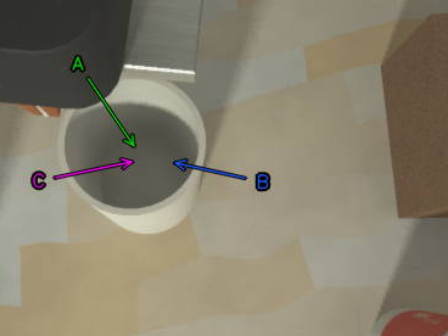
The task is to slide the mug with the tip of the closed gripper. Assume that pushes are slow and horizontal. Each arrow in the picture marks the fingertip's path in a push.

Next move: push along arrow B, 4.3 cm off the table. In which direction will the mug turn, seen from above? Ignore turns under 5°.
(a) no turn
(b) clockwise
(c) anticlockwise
a
